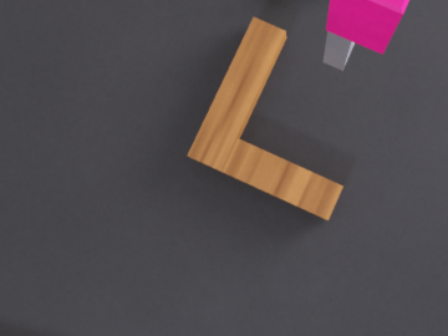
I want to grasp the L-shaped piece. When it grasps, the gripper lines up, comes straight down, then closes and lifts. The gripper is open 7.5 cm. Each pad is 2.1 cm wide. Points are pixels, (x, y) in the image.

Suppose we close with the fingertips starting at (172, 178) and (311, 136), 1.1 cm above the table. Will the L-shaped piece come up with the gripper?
Yes
